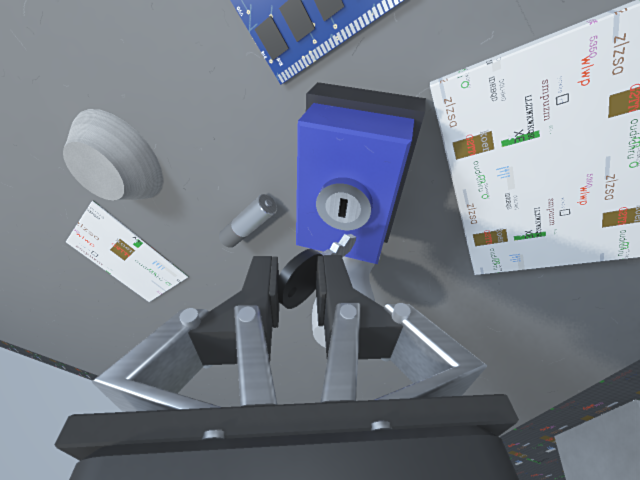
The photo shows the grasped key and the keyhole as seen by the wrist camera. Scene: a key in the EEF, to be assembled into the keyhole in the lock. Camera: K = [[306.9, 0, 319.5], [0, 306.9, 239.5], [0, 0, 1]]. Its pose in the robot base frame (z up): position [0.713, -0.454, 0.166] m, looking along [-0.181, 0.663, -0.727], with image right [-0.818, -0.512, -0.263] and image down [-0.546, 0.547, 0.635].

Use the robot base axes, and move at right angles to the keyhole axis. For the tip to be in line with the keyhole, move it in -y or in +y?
-y
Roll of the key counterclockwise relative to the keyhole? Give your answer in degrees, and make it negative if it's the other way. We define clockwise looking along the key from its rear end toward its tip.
1.3
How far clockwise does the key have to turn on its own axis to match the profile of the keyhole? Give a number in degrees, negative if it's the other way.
1.3
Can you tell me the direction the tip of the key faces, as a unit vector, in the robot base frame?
[-0.39, -0.21, -0.90]
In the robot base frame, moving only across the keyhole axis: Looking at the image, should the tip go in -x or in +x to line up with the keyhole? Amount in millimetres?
9.7 mm +x
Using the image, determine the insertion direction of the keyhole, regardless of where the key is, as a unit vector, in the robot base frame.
[0.00, 0.00, -1.00]
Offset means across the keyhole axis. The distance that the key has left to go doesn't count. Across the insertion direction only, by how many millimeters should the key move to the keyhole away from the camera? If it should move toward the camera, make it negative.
-6.4 mm
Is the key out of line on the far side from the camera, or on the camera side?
On the far side from the camera, 6.4 mm.
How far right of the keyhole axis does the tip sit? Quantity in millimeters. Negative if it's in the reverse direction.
7.9
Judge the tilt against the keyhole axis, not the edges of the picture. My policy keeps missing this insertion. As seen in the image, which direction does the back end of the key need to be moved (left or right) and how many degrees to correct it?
Right, 25.9 degrees
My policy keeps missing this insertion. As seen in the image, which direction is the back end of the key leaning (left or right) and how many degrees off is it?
Left, 25.9 degrees
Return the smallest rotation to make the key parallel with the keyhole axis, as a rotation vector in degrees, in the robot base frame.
[13, -23, 0]
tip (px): (353, 238)
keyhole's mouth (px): (342, 208)
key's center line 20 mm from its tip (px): (320, 263)
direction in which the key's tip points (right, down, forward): [0.66, -0.48, 0.58]
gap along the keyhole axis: 8.5 mm
